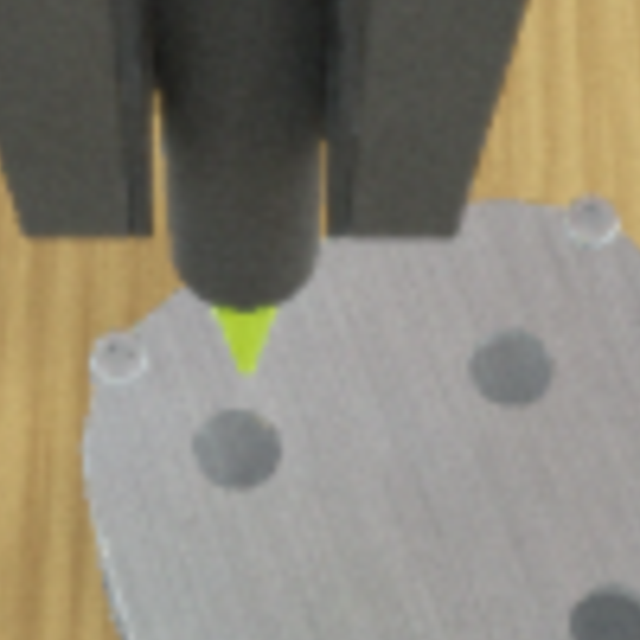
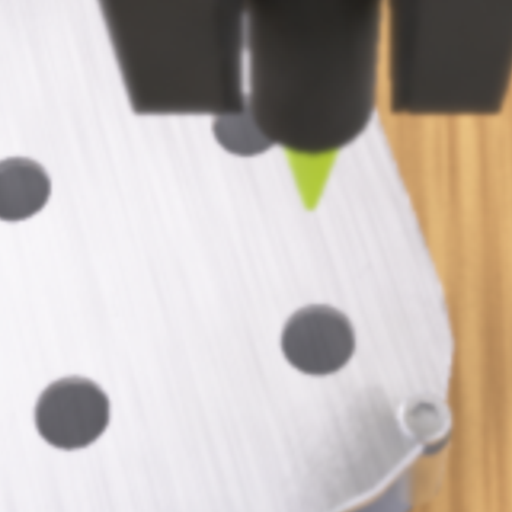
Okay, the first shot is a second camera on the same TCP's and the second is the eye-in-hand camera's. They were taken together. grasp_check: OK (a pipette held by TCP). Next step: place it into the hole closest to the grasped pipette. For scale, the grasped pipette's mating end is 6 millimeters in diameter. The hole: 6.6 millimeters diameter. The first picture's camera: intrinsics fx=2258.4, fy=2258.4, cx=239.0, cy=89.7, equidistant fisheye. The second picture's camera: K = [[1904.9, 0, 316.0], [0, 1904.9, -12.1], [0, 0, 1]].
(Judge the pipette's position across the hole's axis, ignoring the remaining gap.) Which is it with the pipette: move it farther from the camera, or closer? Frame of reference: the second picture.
Move it closer to the camera, 3 mm.
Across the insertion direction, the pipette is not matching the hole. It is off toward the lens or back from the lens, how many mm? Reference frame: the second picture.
Back from the lens, 3 mm.
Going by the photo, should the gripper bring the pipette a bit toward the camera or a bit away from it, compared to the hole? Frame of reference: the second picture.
A bit toward the camera, 3 mm.
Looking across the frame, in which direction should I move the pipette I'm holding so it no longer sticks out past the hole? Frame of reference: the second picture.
To the right.
